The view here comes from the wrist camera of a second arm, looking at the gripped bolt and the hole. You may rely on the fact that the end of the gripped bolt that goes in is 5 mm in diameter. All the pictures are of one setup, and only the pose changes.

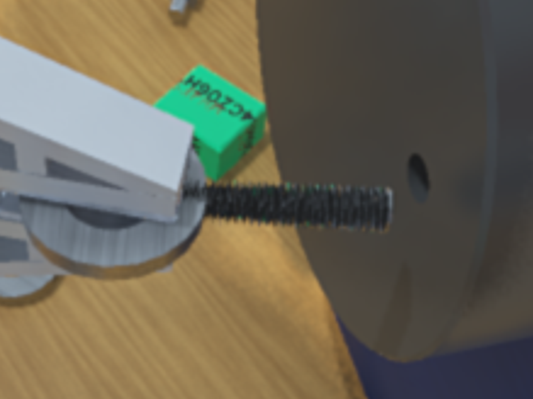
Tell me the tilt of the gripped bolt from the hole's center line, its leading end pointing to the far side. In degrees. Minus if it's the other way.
-11

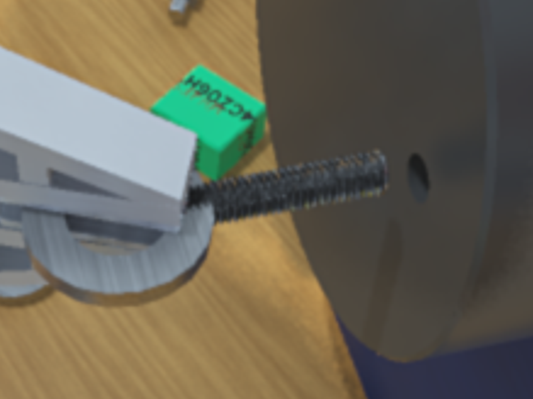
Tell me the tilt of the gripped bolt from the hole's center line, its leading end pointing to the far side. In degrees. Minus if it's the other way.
0

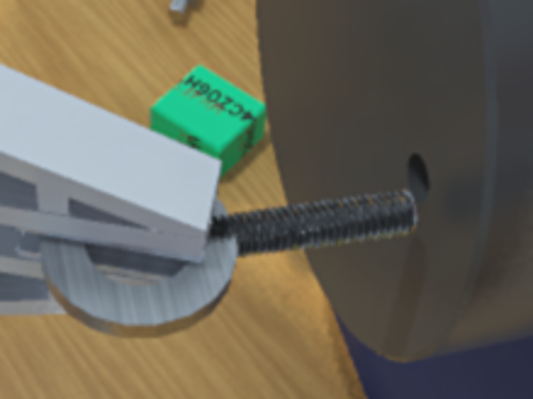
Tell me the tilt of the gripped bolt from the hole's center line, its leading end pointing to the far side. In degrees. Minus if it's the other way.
0

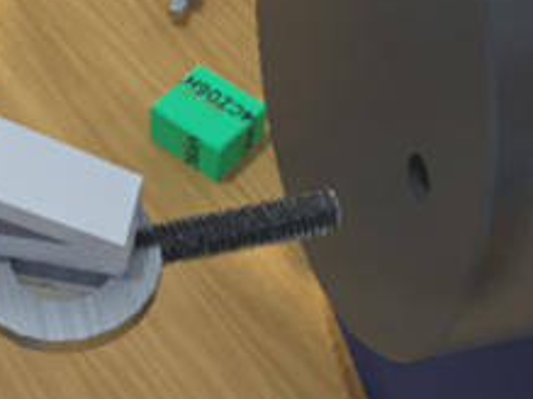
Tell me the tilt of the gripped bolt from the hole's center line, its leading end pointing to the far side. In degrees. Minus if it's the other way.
-1

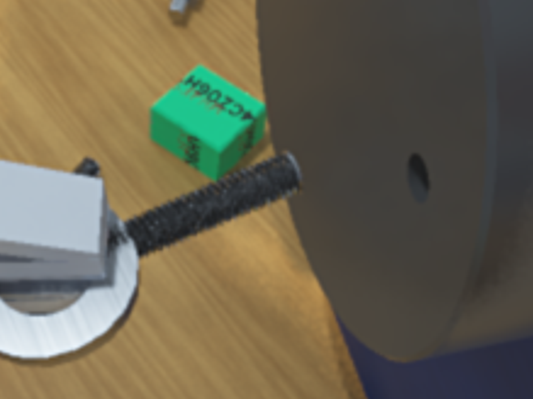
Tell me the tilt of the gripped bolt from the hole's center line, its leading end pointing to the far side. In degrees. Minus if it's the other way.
-1

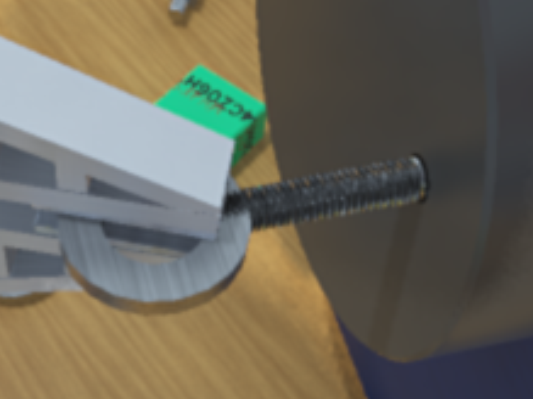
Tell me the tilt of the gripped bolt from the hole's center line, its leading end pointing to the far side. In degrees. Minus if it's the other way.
0

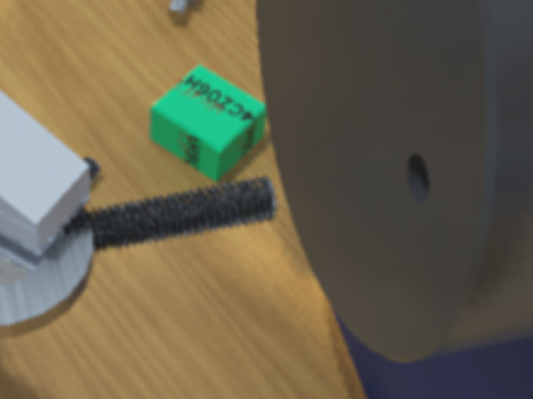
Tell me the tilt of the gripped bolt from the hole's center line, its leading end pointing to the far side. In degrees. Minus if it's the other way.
0

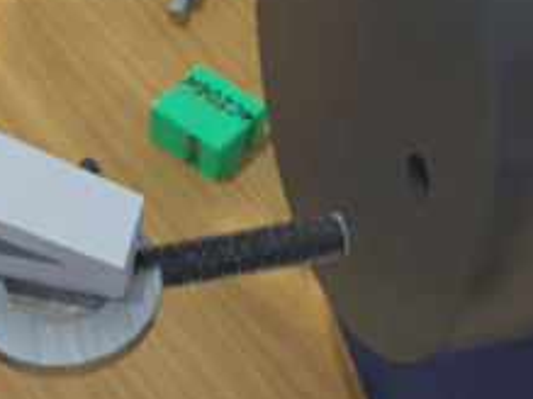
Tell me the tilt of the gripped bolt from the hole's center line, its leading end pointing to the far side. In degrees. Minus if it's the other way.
-1
